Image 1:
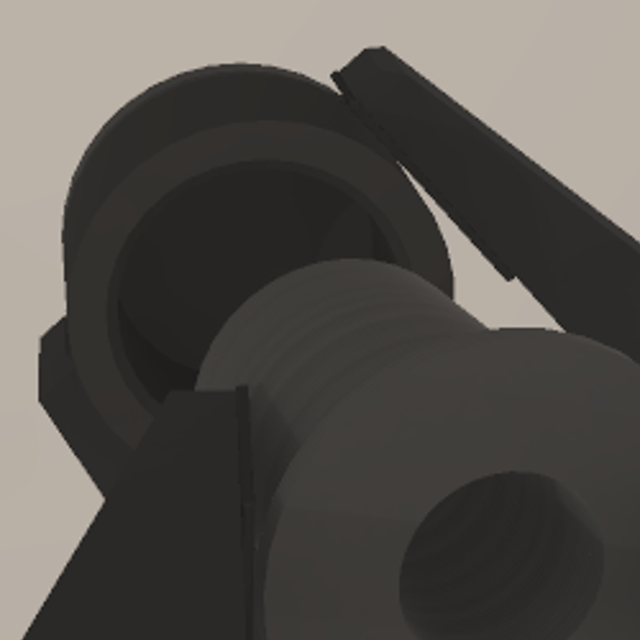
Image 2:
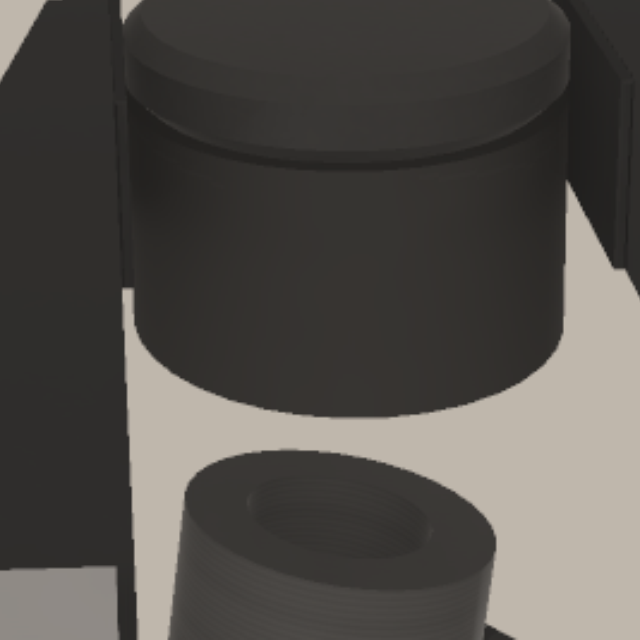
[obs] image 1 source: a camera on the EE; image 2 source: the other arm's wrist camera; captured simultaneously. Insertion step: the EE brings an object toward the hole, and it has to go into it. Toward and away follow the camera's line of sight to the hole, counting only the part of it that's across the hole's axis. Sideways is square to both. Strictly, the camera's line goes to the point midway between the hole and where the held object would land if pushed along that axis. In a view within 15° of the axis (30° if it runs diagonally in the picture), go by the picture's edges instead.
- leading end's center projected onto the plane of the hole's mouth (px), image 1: [315, 345]
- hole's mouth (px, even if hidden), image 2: [345, 310]
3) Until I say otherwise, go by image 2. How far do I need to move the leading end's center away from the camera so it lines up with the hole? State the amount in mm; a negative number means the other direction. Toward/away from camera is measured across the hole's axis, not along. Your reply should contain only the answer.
5.4
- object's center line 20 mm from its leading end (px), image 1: [433, 502]
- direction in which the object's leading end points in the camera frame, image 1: [-0.22, -0.30, 0.93]
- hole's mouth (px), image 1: [261, 310]
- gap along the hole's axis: 14.0 mm
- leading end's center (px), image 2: [339, 515]
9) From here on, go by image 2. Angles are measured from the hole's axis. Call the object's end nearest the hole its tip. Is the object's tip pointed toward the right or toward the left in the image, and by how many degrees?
Toward the right, 7°
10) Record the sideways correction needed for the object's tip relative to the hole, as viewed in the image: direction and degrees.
Left, 7°
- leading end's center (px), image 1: [338, 405]
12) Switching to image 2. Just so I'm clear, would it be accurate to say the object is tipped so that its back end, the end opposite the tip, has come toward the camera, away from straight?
Yes
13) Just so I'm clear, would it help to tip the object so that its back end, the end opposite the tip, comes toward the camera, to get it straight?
No
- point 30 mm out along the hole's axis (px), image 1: [306, 444]
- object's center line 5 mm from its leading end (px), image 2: [331, 577]
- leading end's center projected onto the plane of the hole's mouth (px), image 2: [337, 344]
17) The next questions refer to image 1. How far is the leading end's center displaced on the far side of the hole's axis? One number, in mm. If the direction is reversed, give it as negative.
4.4
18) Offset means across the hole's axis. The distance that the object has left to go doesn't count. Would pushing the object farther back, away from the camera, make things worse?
Yes
